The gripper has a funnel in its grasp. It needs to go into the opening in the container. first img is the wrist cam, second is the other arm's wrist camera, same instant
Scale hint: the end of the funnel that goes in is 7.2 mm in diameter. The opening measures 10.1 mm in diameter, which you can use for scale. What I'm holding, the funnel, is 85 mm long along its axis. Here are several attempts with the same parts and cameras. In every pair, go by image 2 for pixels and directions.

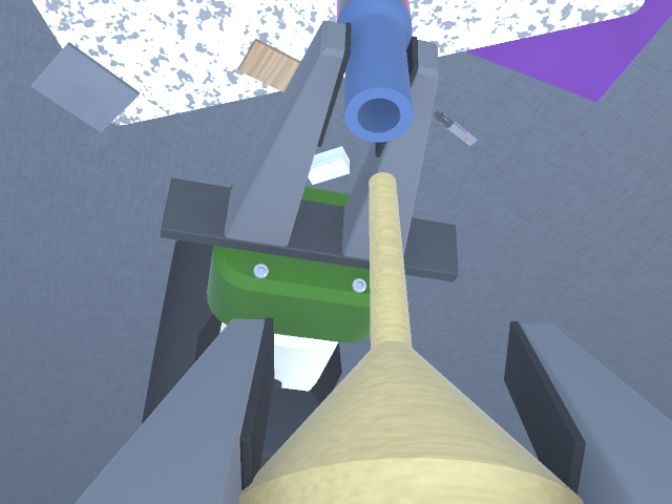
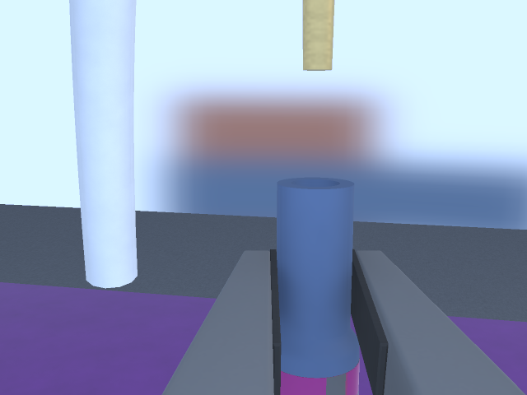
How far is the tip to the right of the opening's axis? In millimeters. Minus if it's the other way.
0.0

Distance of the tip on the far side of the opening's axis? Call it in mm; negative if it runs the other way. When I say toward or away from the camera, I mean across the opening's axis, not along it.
0.0

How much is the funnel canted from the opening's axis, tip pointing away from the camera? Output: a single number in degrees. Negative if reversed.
0
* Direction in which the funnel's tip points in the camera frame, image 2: [0.00, 0.98, 0.18]
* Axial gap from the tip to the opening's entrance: 22.8 mm

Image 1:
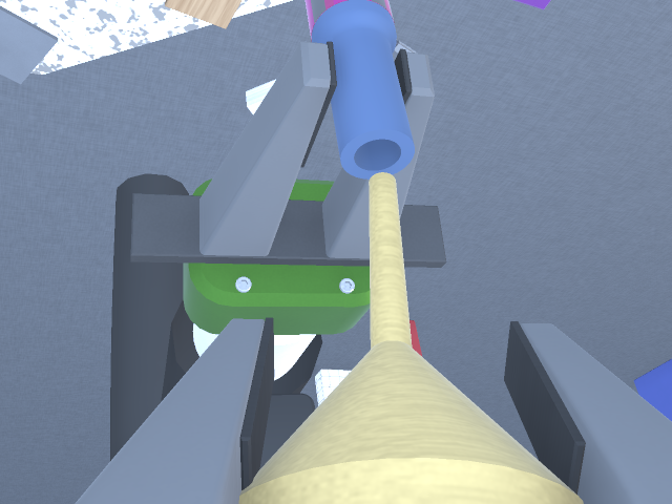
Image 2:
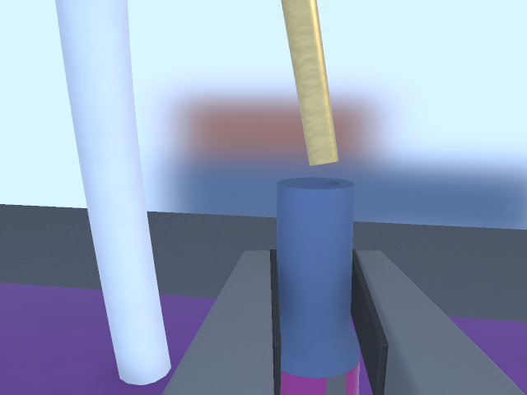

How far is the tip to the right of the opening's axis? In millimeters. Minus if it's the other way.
1.7

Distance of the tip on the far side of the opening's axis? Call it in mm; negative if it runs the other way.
-3.3

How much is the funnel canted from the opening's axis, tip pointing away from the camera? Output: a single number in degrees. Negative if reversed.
-6
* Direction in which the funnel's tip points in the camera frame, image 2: [0.16, 0.99, 0.06]
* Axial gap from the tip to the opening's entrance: 4.5 mm

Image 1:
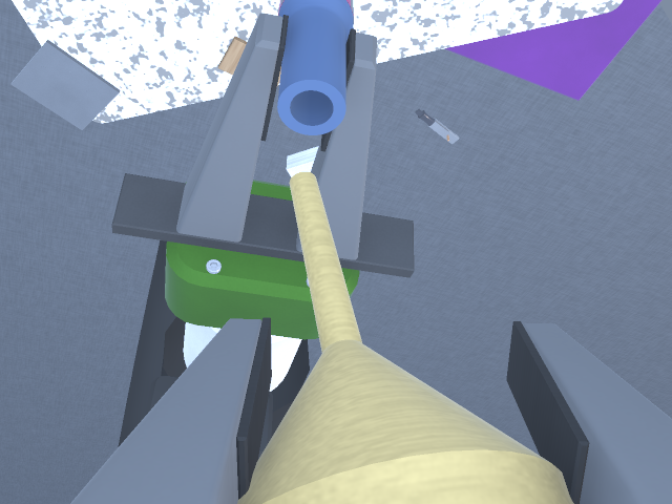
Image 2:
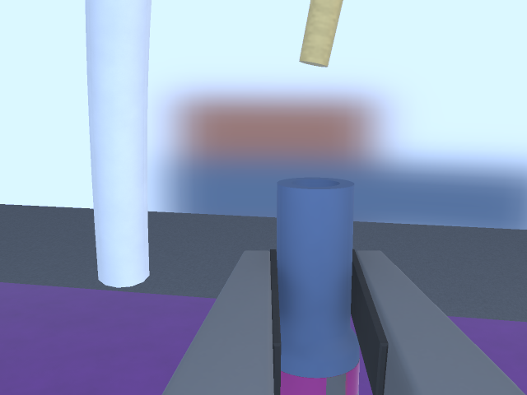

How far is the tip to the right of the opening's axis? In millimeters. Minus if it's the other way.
-0.8

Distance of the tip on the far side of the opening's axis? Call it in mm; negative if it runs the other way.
-1.3

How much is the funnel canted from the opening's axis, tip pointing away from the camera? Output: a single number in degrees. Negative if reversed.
-3
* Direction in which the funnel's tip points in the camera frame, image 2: [-0.20, 0.97, 0.15]
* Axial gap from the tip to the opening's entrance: 23.8 mm

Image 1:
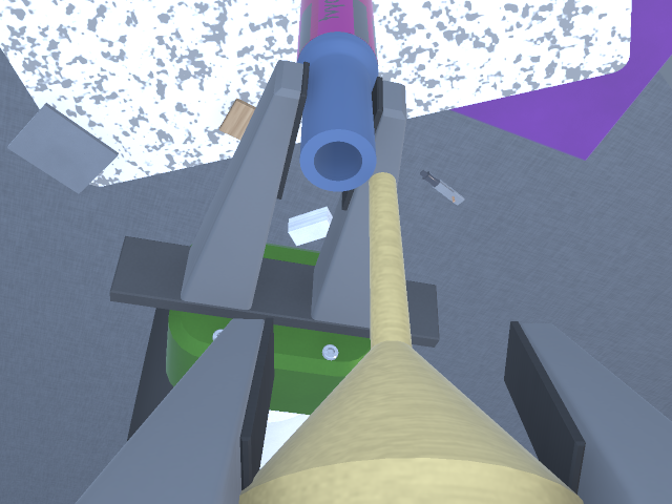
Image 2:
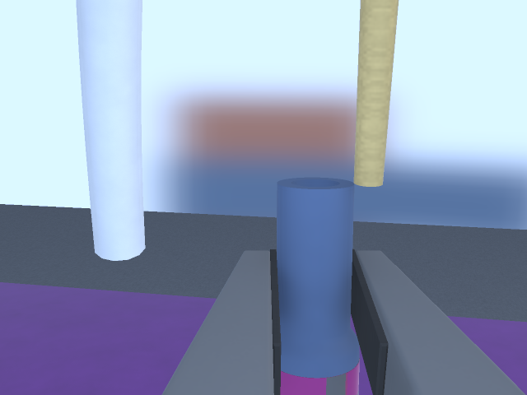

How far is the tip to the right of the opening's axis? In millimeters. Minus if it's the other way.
10.6

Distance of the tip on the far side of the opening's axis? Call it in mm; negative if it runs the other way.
-1.5

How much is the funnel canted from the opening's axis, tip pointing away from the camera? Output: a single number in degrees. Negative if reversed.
5
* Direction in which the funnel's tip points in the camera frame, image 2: [-0.01, 0.96, 0.27]
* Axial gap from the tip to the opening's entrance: 0.4 mm

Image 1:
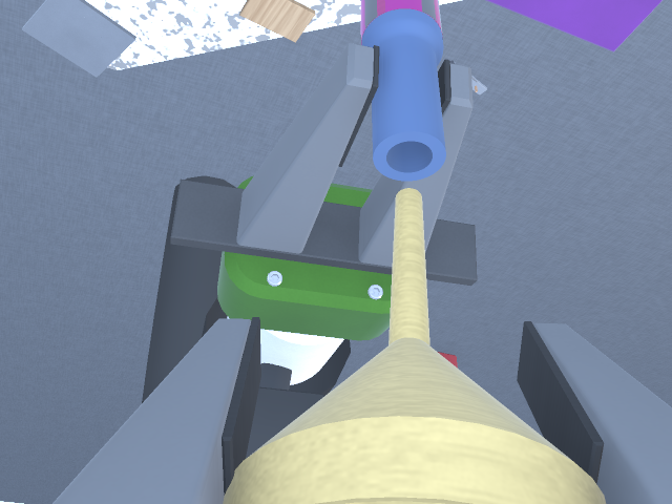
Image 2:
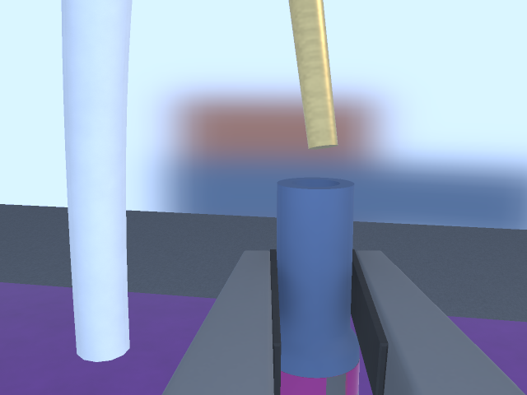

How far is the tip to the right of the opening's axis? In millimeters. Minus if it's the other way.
1.4

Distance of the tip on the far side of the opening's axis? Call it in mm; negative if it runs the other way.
-4.4

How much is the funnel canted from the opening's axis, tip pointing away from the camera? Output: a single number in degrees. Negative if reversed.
-11
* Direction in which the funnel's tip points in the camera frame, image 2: [0.11, 0.99, -0.03]
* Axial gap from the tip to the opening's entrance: 7.8 mm
